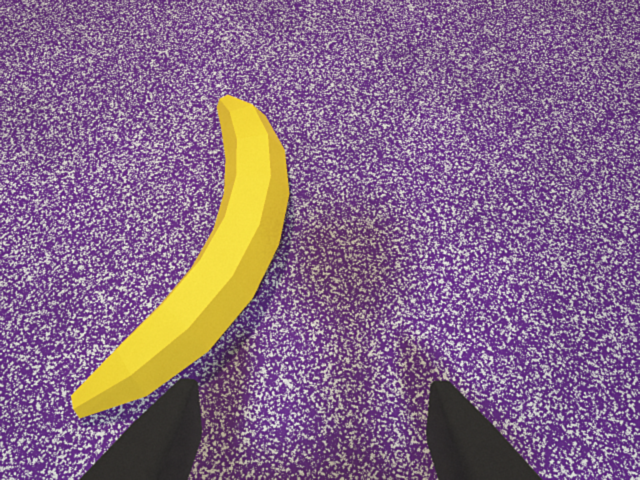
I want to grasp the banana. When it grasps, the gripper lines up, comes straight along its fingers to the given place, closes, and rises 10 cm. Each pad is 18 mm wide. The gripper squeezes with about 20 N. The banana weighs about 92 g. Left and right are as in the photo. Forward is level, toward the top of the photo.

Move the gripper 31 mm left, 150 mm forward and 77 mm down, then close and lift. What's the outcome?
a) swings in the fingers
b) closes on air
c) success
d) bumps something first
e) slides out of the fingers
c

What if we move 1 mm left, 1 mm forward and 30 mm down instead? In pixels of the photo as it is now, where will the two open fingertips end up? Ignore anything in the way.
[218, 427] and [405, 428]

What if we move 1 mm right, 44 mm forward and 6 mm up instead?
[219, 236] and [418, 237]
